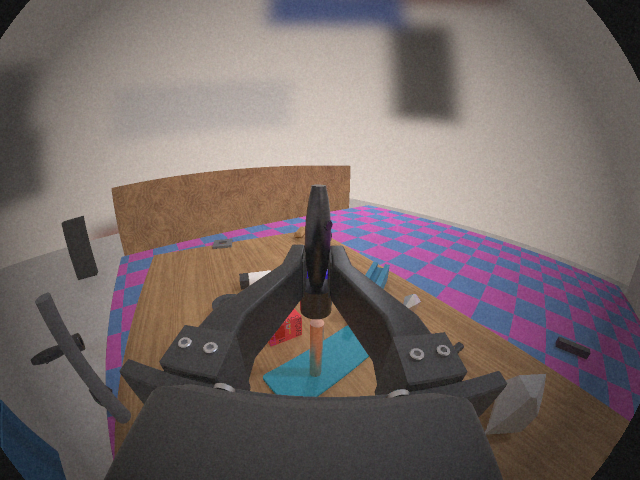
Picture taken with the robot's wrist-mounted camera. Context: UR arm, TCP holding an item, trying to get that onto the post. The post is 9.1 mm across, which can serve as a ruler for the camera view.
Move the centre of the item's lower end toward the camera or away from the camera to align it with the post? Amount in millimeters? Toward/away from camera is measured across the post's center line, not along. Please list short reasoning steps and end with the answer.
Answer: Bottom at (315, 309), post at (317, 322)
Gap along the axis ≈ 9.5 mm
Pushed straight on, it lands at (315, 321)
Its miss has a component of 1.4 px away from the camera
Scale that way ≈ 0.99 px/mm
Offset = 1.4 / 0.99 = 1.4 mm
Answer: Toward, 1.4 mm
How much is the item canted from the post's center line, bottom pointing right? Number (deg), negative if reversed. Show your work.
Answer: Bottom at (315, 309)
50 mm back along its center line: (317, 233)
If it were straight, that would be at (317, 233)
The difference has a component of 0.6 px right
At about 1.9 px/mm, that's 0.6 / 1.9 = 0.3 mm
Its tail end leans asin(0.3 / 50) = 0° that way
Answer: 0
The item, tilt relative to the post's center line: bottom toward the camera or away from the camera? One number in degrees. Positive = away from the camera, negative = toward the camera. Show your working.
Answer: If it were straight, the item would be seen about 53° from end-on
It's seen about 52° from end-on
Its tail end leans 53 - 52 = 1° toward the camera, so its bottom points away from the camera
Answer: 1
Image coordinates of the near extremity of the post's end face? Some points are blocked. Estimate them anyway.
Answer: (317, 327)
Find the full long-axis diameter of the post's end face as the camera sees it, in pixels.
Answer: 14 px
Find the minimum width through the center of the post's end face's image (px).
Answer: 9 px
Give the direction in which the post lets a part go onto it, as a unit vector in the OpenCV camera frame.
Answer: [0.00, 0.94, 0.35]
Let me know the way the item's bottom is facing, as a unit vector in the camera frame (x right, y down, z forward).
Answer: [-0.01, 0.93, 0.37]
